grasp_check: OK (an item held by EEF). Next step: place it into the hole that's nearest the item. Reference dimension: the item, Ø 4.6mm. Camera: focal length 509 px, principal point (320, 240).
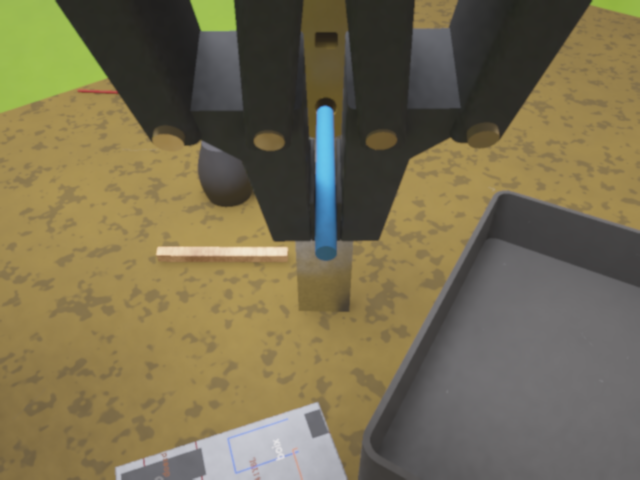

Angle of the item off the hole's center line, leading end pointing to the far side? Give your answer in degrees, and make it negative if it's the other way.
-3
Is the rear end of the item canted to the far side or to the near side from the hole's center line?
far side
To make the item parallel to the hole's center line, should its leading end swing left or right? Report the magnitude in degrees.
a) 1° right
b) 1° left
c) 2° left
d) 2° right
d
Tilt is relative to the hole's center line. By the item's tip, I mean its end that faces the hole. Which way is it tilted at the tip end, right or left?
left
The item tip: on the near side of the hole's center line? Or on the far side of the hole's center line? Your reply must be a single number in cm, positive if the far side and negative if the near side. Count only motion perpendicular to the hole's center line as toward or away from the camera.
-0.32
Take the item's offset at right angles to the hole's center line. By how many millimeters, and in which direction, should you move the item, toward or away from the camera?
3.2 mm away from the camera
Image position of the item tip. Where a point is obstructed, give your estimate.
(325, 113)
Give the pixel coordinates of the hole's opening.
(325, 107)
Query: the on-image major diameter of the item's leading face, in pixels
16 px
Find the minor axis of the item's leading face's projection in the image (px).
14 px
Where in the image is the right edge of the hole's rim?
(336, 108)
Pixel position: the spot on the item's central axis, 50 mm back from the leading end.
(326, 241)
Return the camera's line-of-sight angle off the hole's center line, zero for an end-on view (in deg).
28°
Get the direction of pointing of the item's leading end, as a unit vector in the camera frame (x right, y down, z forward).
[0.00, -0.72, 0.69]
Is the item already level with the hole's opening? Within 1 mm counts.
no
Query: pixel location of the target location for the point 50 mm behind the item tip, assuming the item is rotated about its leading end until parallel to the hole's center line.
(318, 231)
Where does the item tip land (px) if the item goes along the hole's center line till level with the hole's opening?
(326, 97)
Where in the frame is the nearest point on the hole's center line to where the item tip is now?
(324, 123)
